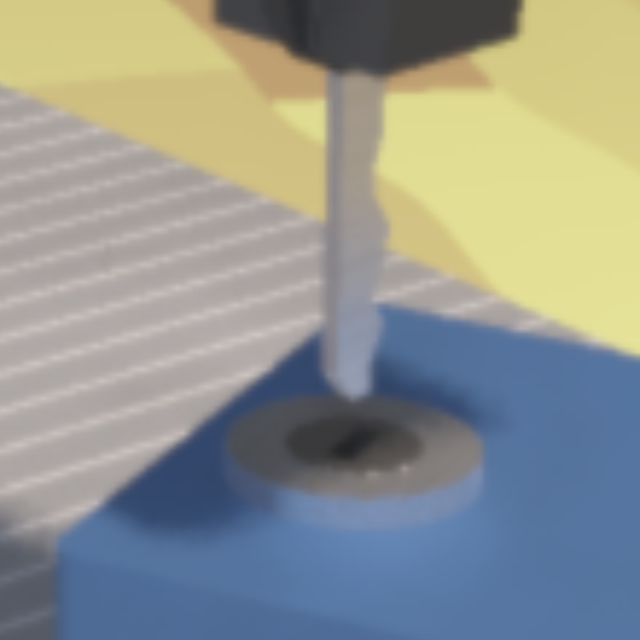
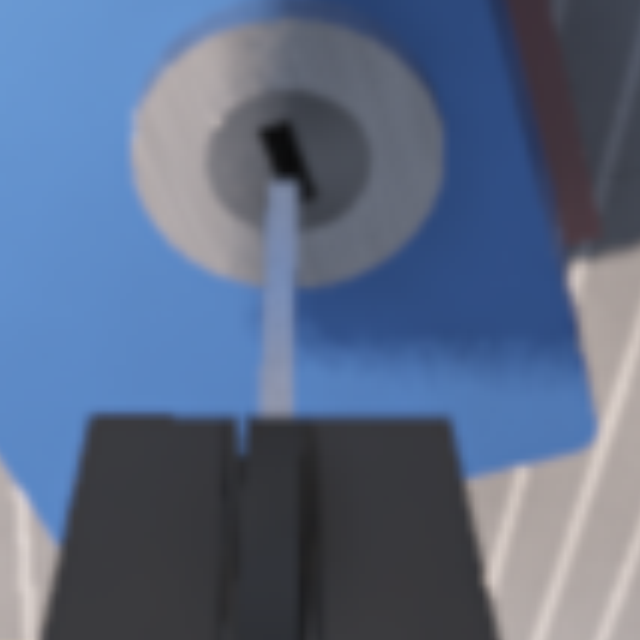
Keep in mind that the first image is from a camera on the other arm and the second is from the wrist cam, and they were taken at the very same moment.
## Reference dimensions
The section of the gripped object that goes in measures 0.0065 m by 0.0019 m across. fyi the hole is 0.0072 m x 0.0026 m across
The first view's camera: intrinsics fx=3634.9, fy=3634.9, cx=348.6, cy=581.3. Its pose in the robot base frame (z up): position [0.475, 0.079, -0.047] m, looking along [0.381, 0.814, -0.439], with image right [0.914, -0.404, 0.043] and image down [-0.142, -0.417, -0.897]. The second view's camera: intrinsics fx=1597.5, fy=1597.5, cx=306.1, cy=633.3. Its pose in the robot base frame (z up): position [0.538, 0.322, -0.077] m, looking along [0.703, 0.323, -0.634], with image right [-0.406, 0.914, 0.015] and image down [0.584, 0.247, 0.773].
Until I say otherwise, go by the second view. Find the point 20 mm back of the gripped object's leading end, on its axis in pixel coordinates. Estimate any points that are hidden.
(278, 371)
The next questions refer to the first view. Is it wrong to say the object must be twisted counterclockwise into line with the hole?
No
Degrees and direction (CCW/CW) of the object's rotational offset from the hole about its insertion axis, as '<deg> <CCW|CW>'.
19 CW
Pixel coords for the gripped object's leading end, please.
(353, 392)
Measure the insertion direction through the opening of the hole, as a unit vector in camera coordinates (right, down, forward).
[-0.04, 0.90, 0.44]
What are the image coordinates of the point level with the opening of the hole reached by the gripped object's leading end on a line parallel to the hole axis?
(351, 448)
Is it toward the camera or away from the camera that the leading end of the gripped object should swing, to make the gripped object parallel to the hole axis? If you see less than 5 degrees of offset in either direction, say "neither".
neither
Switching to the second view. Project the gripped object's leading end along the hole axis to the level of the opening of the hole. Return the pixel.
(282, 153)
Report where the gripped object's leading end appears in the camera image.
(282, 198)
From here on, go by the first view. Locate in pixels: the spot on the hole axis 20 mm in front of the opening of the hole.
(364, 235)
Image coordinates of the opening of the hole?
(354, 444)
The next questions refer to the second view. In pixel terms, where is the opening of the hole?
(288, 163)
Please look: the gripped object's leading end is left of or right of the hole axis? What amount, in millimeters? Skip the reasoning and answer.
0 mm
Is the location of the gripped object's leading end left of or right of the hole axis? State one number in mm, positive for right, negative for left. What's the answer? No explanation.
0
